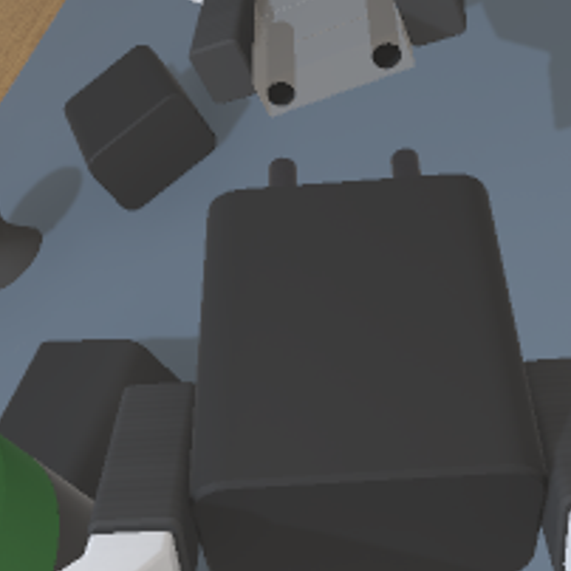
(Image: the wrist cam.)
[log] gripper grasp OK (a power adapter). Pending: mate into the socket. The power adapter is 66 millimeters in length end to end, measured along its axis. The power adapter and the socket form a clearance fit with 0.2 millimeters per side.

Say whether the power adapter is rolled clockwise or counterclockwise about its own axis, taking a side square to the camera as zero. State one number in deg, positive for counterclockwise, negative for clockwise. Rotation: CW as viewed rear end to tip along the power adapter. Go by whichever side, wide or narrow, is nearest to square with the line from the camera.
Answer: 0
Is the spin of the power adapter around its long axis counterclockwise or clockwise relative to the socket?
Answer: Clockwise
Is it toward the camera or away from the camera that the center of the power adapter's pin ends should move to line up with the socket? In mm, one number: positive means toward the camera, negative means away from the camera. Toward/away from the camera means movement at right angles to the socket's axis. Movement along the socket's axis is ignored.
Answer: 1.9
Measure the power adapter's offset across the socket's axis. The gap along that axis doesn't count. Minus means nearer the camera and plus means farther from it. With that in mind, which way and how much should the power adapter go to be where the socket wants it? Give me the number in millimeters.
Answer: -1.9 mm
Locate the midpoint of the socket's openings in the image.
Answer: (333, 75)
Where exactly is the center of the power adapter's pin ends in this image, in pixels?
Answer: (343, 162)
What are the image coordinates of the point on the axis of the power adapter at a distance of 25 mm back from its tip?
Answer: (351, 276)
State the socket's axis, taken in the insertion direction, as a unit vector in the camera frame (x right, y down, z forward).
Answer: [-0.02, -0.77, 0.64]
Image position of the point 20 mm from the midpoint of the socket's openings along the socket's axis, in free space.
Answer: (338, 151)
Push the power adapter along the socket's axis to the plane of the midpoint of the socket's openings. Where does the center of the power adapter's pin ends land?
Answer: (338, 84)
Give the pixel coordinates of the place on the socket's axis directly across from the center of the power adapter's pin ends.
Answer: (338, 152)
